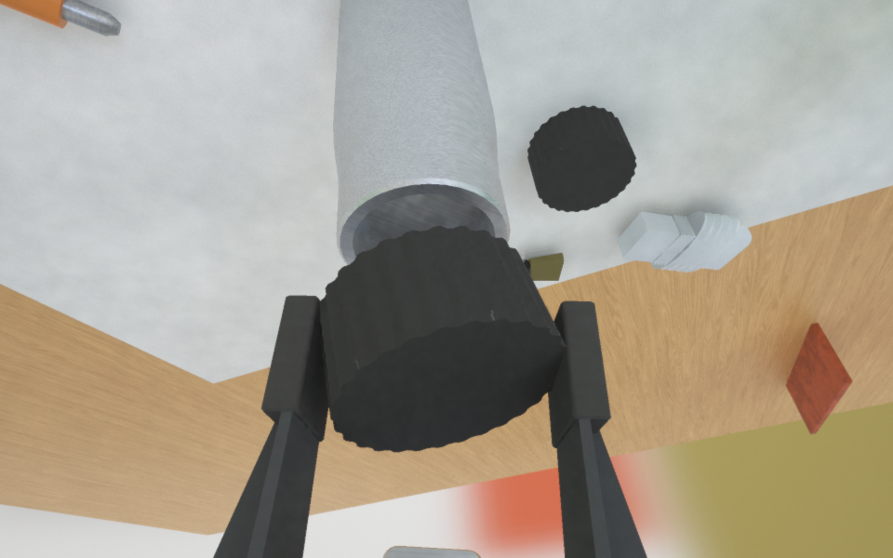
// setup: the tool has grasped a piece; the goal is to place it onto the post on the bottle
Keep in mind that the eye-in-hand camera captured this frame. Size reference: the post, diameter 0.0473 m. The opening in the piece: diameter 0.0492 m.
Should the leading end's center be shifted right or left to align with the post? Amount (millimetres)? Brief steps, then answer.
Leading end at (425, 305), post at (424, 244)
Gap along the axis ≈ 18.0 mm
Pushed straight on, it lands at (421, 250)
Its miss has a component of 3.6 px left
Scale that way ≈ 3.64 px/mm
Offset = 3.6 / 3.64 = 1.0 mm
Final answer: 1.0 mm right

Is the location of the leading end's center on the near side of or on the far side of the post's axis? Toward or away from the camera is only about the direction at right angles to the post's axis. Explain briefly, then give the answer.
Leading end at (425, 305), post at (424, 244)
Gap along the axis ≈ 18.0 mm
Pushed straight on, it lands at (421, 250)
Its miss has a component of 5.6 px to the far side
Scale that way ≈ 2.28 px/mm
Offset = 5.6 / 2.28 = 2.5 mm
Final answer: far side

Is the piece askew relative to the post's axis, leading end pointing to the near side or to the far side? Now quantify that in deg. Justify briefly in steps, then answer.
If it were straight, the piece would be seen about 58° from end-on
It's seen about 53° from end-on
Its back end leans 58 - 53 = 5° to the near side, so its leading end points to the far side
Final answer: 5 degrees to the far side

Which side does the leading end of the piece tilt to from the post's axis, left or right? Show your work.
Leading end at (425, 305)
20 mm back along its center line: (446, 371)
If it were straight, that would be at (431, 377)
The difference has a component of 15.1 px right
At about 4.3 px/mm, that's 15.1 / 4.3 = 3.5 mm
Its back end leans asin(3.5 / 20) = 10° that way, so its leading end points left
Final answer: left
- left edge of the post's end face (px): (341, 251)
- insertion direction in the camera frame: [-0.09, -0.81, 0.57]
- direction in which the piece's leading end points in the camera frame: [-0.26, -0.73, 0.63]
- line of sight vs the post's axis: 51 degrees
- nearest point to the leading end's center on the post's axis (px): (429, 299)
